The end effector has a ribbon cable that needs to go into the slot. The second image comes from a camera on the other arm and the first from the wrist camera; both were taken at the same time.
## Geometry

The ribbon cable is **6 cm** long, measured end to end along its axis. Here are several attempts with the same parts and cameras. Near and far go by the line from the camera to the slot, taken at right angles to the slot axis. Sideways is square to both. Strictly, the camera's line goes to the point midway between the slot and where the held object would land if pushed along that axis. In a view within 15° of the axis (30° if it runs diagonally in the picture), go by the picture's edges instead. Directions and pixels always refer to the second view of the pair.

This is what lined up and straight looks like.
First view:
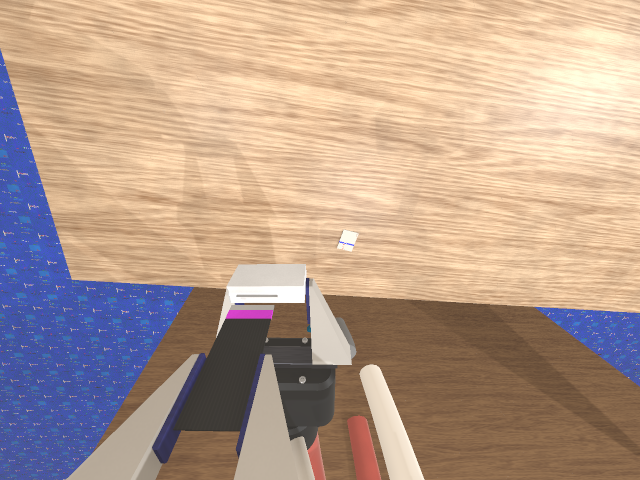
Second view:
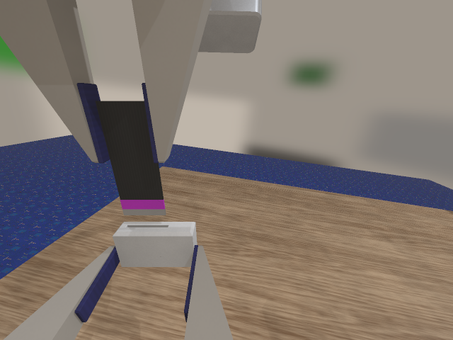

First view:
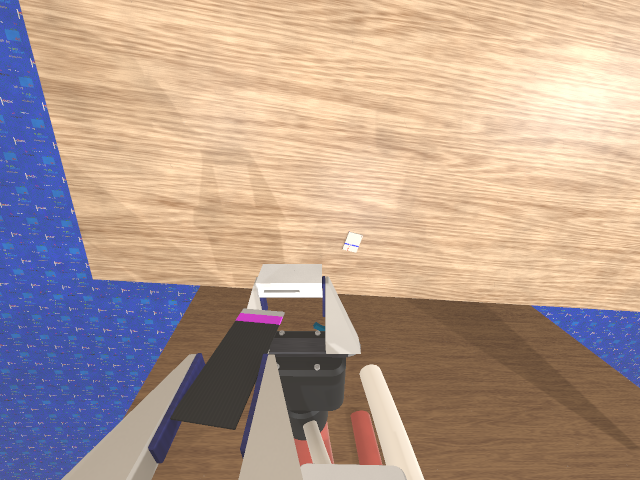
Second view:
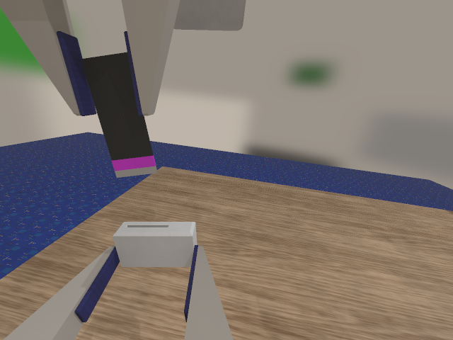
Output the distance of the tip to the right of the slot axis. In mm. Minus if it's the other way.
0.0
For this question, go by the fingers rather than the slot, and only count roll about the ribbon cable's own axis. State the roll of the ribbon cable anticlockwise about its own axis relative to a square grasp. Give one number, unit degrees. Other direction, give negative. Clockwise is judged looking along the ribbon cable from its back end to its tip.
0
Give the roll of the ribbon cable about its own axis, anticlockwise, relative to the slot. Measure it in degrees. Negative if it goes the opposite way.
0

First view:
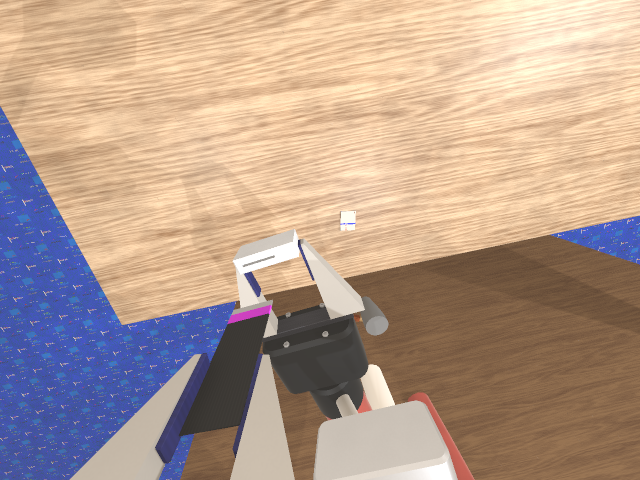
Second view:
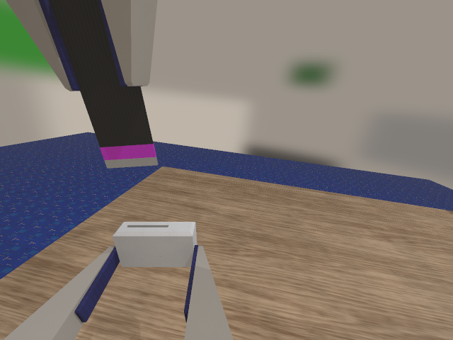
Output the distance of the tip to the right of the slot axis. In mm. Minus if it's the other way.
-1.1
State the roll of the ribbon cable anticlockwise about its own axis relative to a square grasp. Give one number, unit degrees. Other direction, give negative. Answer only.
18
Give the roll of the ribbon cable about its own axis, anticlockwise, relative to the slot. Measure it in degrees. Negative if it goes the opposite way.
1

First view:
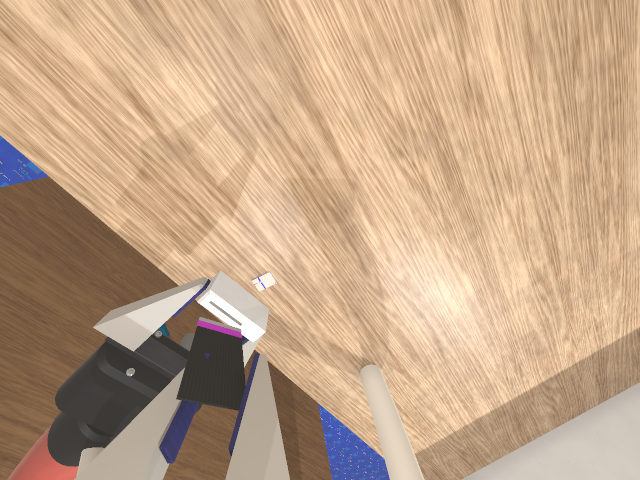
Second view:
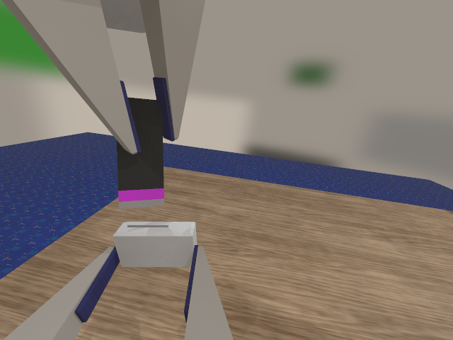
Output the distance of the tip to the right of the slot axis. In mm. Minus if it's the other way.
-0.5
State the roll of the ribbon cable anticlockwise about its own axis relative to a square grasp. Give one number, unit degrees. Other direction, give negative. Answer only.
-27
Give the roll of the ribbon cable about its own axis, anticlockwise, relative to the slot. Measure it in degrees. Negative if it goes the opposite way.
19

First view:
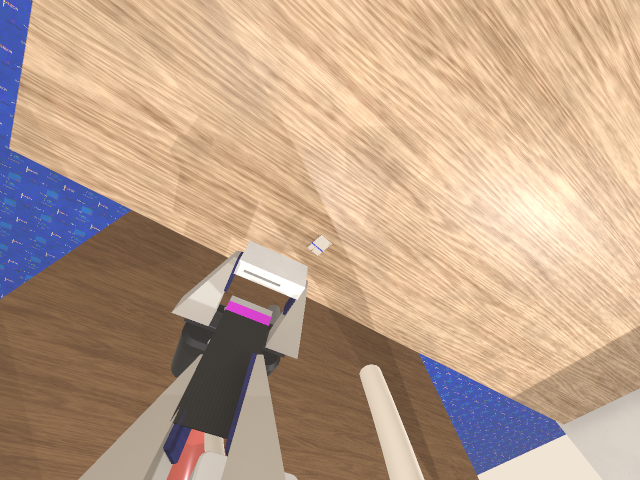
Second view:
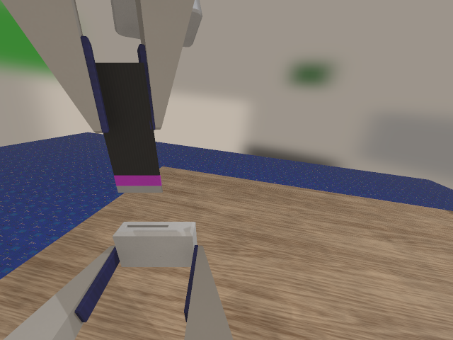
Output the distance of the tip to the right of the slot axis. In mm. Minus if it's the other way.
0.0
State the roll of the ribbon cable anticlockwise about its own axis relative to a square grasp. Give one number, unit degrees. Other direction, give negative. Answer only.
-28
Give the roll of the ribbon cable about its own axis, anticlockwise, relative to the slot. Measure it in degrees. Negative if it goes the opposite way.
0

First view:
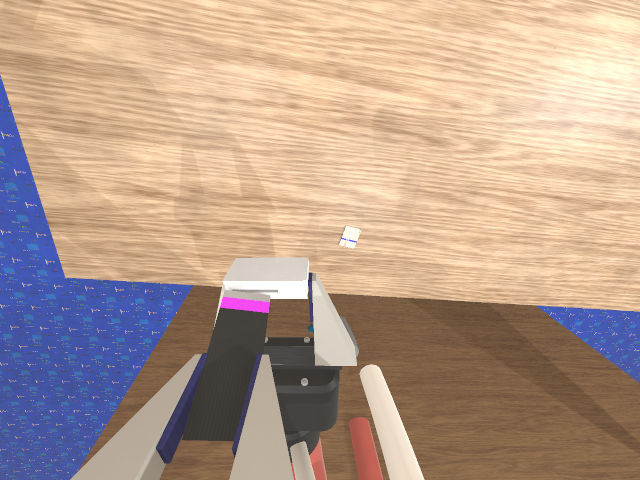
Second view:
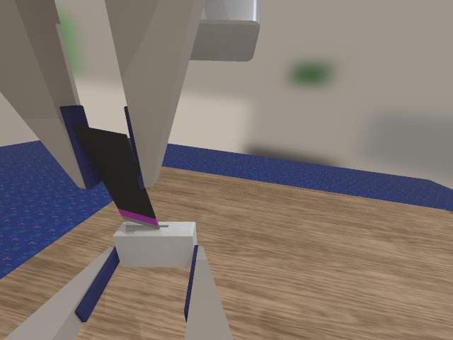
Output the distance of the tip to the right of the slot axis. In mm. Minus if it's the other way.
-2.8
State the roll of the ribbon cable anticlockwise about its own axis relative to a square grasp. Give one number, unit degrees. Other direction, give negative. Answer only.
-16
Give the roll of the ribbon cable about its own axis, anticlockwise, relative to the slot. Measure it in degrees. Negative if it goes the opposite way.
-15
